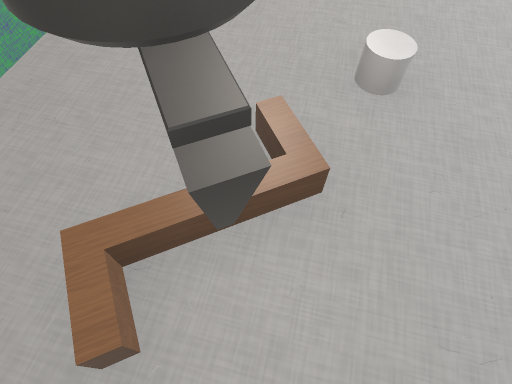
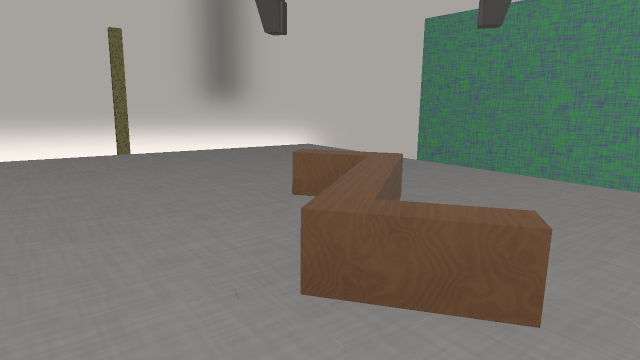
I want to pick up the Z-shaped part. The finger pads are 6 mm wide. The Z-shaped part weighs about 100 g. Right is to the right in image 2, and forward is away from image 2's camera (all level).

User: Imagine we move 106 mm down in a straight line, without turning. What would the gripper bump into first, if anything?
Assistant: The table
